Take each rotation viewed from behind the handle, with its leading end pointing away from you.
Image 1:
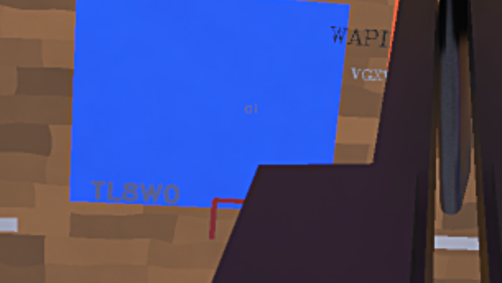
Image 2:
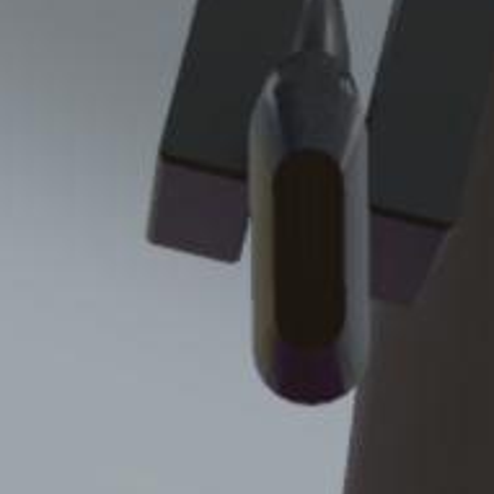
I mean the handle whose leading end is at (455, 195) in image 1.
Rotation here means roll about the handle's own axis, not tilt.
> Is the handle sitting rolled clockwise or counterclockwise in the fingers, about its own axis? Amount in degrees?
15 deg clockwise

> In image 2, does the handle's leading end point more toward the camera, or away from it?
Toward
